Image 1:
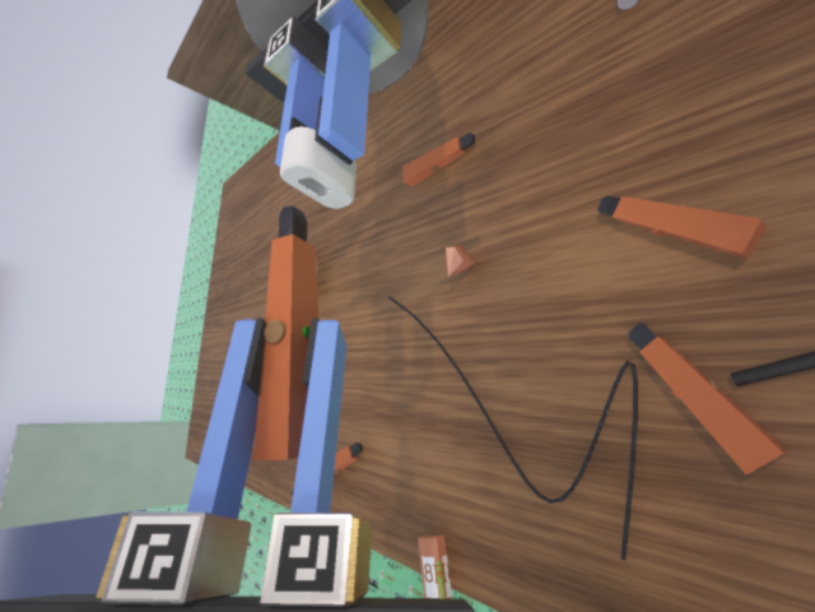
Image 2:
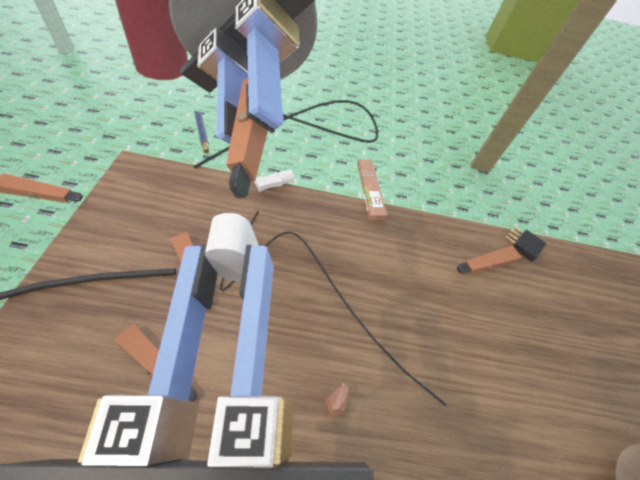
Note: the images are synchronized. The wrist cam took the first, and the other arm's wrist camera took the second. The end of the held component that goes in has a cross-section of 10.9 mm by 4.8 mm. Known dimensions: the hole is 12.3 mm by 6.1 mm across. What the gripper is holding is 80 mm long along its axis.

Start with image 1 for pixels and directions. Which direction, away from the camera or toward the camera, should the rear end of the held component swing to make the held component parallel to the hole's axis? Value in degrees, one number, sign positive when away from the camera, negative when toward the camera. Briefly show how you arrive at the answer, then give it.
If it were straight, the held component would be seen about 58° from end-on
It's seen about 62° from end-on
Its rear end leans 62 - 58 = 4° away from the camera, so its tip points toward the camera
=> -4

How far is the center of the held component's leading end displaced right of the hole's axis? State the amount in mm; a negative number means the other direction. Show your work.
Tip at [295, 210], hole at [315, 186]
Gap along the axis ≈ 14.1 mm
Pushed straight in, it lands at [299, 176]
Its miss has a component of 16.8 px left
Scale that way ≈ 2.88 px/mm
Offset = 16.8 / 2.88 = 5.8 mm
=> -5.8

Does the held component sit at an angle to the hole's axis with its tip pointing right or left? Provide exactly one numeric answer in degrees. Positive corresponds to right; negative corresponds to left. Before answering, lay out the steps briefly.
Tip at [295, 210]
50 mm back along its center line: [292, 354]
If it were straight, that would be at [276, 352]
The difference has a component of 15.9 px right
At about 3.4 px/mm, that's 15.9 / 3.4 = 4.7 mm
Its rear end leans asin(4.7 / 50) = 5° that way, so its tip points left
=> -5

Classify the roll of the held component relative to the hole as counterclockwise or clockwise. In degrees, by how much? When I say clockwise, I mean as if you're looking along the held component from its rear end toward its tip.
15 deg clockwise

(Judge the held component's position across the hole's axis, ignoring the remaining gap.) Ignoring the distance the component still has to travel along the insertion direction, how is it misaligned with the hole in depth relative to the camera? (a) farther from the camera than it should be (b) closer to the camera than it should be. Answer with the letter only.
b

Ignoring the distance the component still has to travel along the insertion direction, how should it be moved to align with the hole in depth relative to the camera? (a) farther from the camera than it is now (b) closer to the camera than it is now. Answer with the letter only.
a
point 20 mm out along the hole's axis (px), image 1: [309, 234]
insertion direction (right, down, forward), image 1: [0.01, -0.94, 0.35]
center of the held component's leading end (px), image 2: [236, 193]
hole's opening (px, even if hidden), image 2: [236, 230]
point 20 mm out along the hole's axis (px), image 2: [242, 192]
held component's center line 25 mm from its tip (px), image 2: [245, 154]
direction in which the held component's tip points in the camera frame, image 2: [0.00, 0.80, -0.59]
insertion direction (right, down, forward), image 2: [-0.01, 0.87, -0.50]
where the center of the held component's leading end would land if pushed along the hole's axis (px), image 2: [231, 220]

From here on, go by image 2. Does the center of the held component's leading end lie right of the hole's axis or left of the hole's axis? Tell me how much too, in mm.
2.6 mm left

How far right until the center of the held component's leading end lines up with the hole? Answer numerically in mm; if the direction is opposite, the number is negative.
2.6
